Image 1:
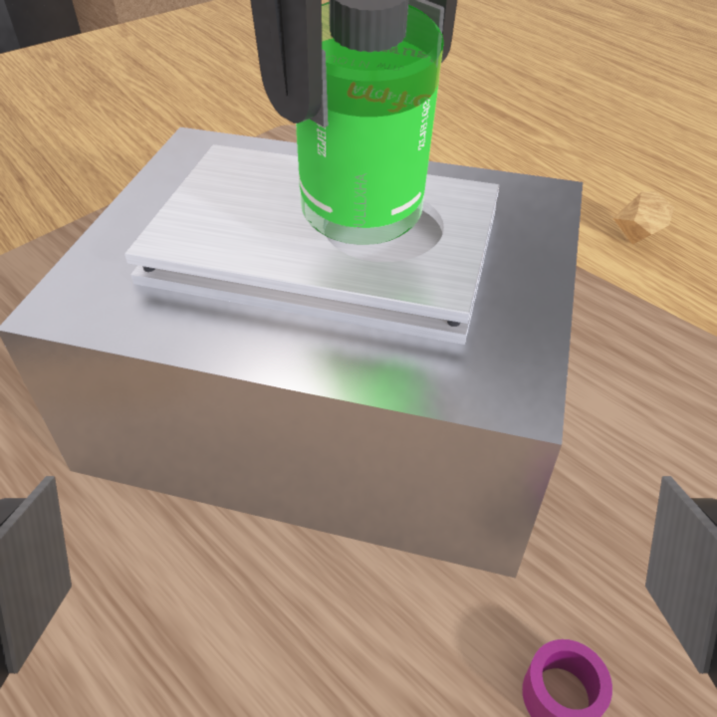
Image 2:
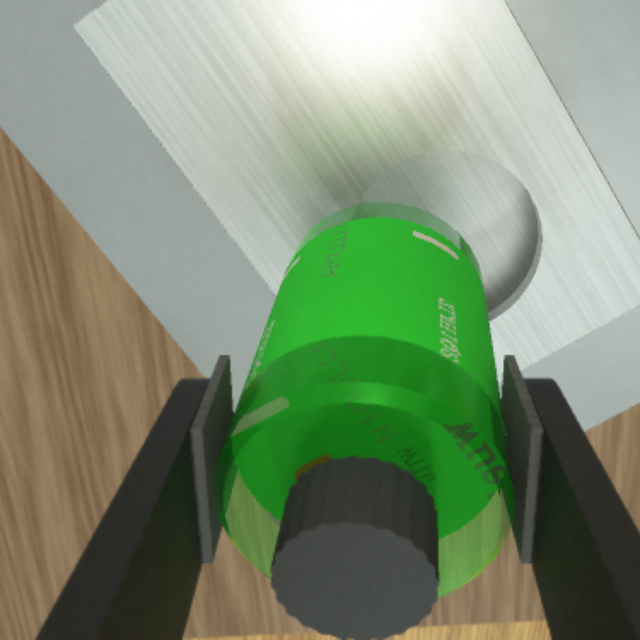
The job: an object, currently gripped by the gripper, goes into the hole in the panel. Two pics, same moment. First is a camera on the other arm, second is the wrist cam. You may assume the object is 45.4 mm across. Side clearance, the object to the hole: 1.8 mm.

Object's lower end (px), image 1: (361, 205)
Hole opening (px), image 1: (383, 224)
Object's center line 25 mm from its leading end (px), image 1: (363, 150)
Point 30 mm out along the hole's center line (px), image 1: (385, 157)
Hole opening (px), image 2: (445, 245)
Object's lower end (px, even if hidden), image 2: (383, 289)
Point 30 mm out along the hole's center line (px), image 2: (459, 292)
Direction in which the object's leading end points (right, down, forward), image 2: [0.07, -0.43, 0.90]
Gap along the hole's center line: 18 mm
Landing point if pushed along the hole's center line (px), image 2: (382, 261)
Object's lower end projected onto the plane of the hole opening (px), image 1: (361, 245)
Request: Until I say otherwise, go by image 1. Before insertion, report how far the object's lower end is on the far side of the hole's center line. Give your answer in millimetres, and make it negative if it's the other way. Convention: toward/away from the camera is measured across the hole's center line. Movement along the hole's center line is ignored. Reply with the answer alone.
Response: -14
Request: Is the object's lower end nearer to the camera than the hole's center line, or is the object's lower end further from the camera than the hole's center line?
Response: Nearer
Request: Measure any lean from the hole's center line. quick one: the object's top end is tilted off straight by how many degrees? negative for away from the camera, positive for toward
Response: +8°
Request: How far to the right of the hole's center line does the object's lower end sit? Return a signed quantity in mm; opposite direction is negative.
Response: -9
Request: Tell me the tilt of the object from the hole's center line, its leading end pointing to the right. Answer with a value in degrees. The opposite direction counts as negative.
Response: -2
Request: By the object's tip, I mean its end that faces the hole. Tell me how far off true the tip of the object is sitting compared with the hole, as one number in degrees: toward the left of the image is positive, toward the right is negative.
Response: 2°
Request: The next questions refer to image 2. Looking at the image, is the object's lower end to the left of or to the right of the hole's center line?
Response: Left
